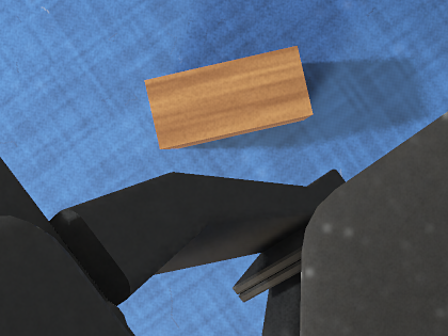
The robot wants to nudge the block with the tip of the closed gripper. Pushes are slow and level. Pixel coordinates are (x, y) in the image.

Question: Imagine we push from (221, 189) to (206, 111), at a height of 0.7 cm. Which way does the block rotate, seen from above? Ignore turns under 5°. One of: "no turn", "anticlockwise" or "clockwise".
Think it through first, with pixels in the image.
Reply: In the image, it goes mostly up.
The center of mass is at (231, 102).
The push's line passes left of the center of mass.
Pushing up, left of the center of mass, turns it clockwise.
Answer: clockwise
